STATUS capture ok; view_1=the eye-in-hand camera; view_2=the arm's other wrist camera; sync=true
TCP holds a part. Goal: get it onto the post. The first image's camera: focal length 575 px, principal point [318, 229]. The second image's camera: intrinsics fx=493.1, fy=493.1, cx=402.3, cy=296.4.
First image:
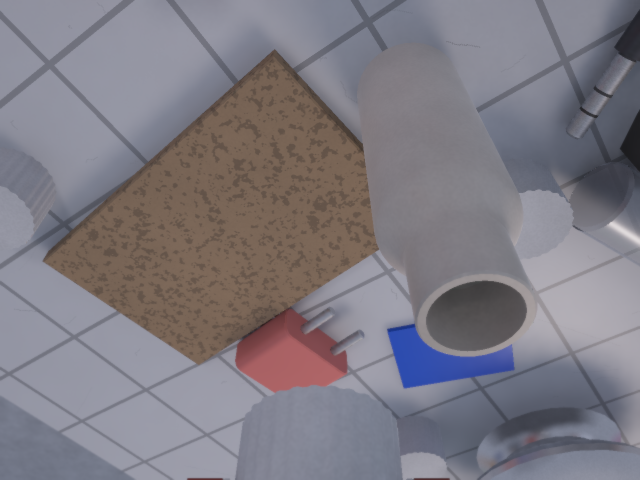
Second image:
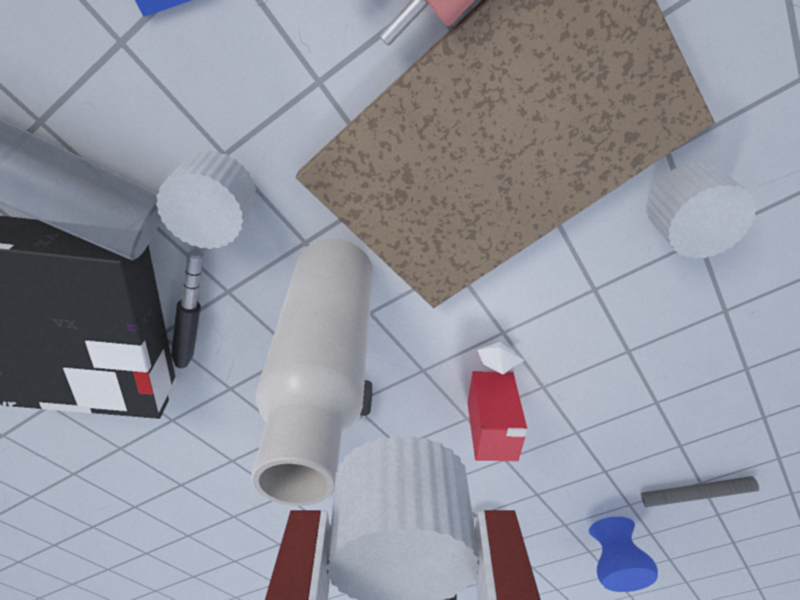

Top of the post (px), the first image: [476, 317]
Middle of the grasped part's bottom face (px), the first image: [320, 431]
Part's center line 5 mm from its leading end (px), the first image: [319, 455]
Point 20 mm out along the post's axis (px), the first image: [502, 406]
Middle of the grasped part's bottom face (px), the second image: [401, 479]
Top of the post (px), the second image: [293, 484]
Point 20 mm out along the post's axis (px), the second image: [278, 558]
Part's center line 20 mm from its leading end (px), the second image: [403, 566]
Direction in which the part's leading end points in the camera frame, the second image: [-0.02, -0.56, 0.83]
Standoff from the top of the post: 11.3 mm
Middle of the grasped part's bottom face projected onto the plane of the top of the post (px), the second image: [401, 438]
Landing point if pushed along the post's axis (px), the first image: [319, 384]
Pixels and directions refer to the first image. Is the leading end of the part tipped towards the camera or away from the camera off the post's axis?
Towards
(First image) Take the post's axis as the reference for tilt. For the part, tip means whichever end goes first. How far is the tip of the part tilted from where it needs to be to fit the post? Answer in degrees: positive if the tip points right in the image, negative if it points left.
+1.5°
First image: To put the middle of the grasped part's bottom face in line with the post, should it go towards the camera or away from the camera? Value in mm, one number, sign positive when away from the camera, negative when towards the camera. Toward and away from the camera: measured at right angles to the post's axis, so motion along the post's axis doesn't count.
-14.6
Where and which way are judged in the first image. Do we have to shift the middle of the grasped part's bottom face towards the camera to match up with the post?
Yes
